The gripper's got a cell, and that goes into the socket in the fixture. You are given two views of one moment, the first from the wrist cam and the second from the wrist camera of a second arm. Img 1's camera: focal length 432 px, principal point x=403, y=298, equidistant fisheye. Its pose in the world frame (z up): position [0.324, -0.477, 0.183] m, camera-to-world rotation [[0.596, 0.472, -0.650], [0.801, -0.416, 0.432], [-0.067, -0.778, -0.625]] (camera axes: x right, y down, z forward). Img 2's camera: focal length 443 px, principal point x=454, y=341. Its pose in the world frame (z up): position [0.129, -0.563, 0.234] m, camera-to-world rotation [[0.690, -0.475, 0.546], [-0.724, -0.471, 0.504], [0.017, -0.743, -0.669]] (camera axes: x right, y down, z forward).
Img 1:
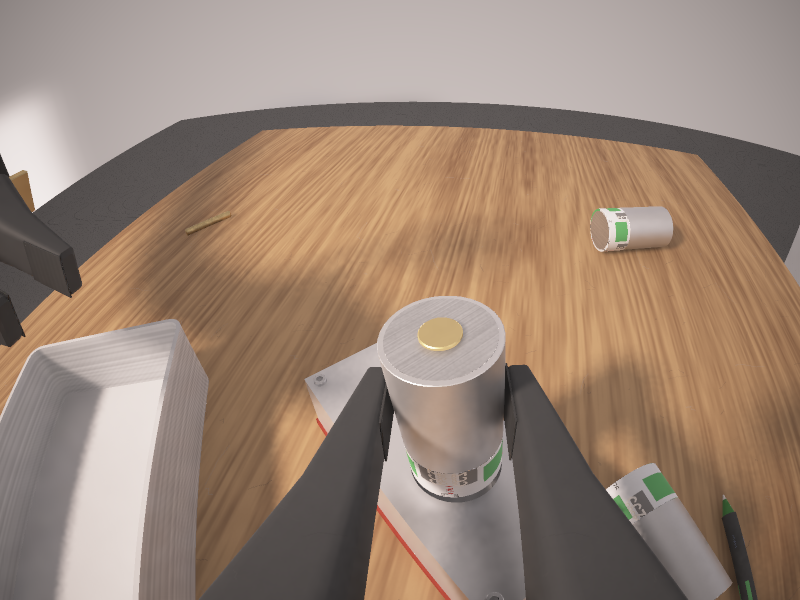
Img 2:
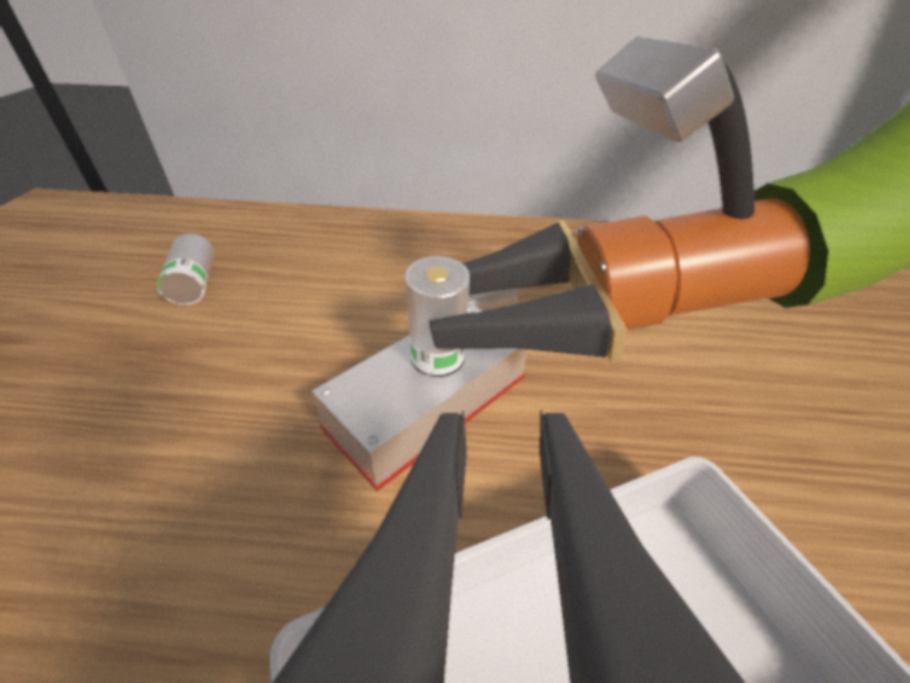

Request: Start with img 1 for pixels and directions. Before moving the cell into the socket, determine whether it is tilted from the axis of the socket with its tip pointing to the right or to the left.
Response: right
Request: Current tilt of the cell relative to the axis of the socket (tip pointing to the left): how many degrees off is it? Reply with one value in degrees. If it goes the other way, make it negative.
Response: -5
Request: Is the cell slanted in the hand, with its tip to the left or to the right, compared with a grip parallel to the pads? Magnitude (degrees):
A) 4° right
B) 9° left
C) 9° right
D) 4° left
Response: A
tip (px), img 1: x=456, y=456
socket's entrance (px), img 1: x=456, y=461
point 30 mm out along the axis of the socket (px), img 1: x=459, y=414
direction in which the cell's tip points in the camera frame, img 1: [0.15, 0.77, 0.62]
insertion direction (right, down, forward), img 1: [0.07, 0.78, 0.63]
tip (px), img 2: x=437, y=353
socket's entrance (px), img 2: x=437, y=357
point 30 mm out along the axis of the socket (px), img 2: x=437, y=320
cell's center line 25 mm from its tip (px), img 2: x=437, y=324
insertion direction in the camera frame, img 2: [-0.02, 0.74, 0.67]
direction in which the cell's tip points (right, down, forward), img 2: [-0.03, 0.68, 0.73]
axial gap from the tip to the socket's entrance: 3 mm
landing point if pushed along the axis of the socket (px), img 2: x=437, y=357
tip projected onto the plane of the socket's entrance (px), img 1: x=455, y=461
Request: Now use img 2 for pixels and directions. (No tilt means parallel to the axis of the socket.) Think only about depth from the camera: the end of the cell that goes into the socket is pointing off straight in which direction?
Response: Away from the camera
